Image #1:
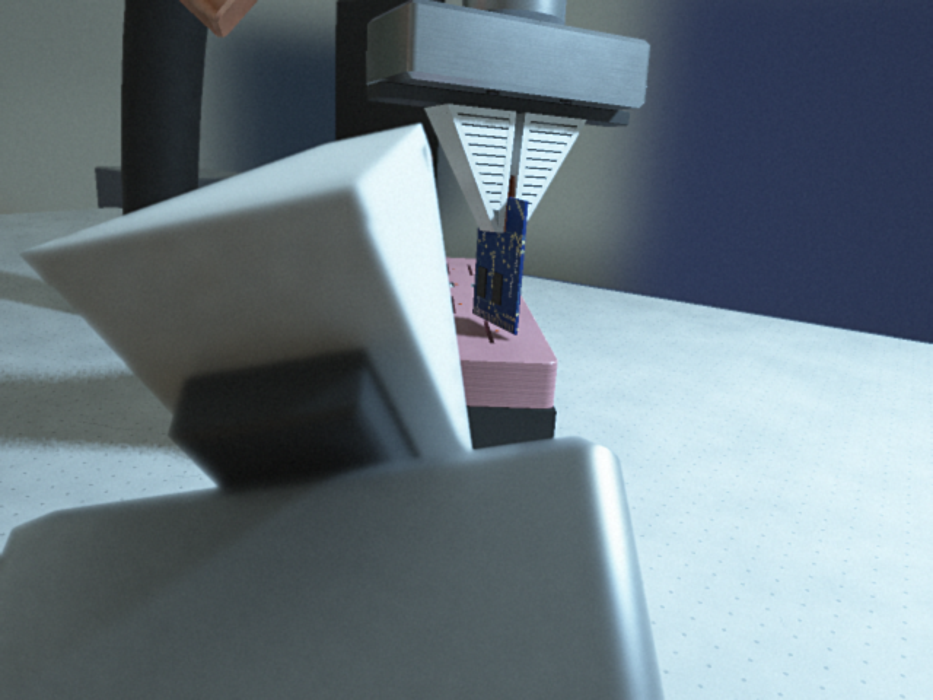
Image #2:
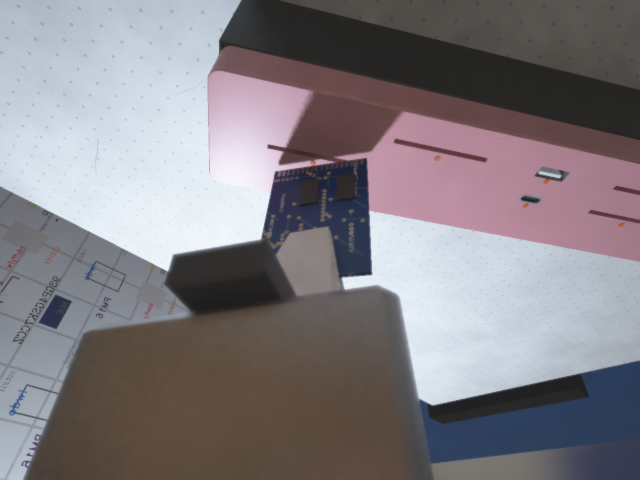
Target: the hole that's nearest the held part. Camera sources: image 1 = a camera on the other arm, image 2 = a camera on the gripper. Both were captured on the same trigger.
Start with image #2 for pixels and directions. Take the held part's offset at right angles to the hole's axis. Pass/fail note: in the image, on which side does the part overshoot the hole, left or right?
Right
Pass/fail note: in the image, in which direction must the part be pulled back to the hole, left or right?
Left
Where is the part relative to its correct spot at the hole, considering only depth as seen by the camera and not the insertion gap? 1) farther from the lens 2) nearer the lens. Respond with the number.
1
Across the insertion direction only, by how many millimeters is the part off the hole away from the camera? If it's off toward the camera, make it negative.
+3 mm
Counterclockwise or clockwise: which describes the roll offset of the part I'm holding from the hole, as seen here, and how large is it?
Counterclockwise, 24°.
